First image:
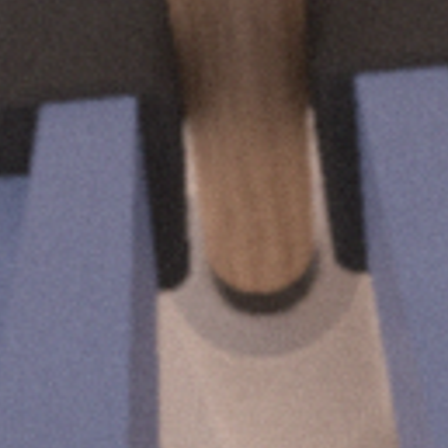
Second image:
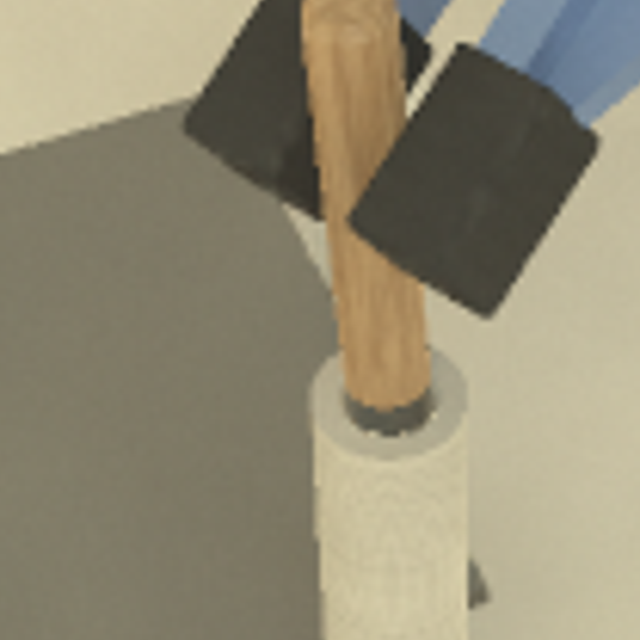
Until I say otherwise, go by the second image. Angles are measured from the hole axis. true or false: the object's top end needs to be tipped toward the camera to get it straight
true
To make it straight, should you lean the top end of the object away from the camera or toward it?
toward
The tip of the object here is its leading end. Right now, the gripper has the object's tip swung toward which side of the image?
Right
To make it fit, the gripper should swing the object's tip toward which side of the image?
Left
